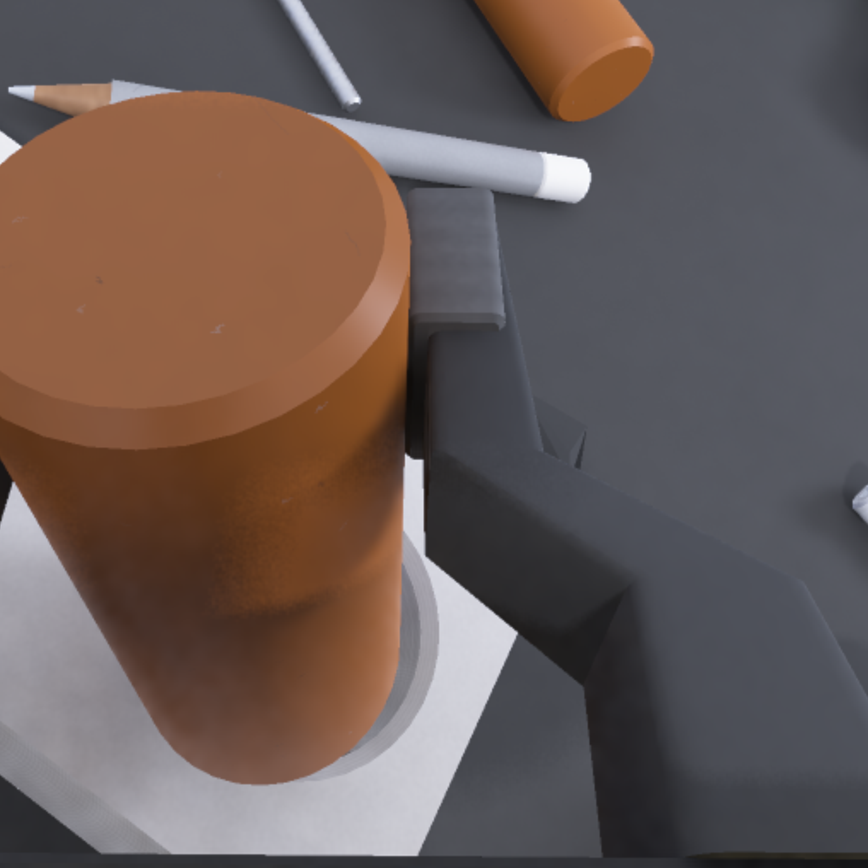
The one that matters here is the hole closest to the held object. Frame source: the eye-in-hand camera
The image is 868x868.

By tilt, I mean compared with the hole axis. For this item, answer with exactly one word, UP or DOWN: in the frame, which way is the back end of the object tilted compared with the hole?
UP
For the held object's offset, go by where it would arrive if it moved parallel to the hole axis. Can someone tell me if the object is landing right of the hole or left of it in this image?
It's landing left of it.
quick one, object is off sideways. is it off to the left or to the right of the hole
to the left
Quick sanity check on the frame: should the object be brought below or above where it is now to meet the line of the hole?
Above
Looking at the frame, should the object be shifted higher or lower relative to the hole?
Higher
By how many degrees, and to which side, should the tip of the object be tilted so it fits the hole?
19.5° to the left
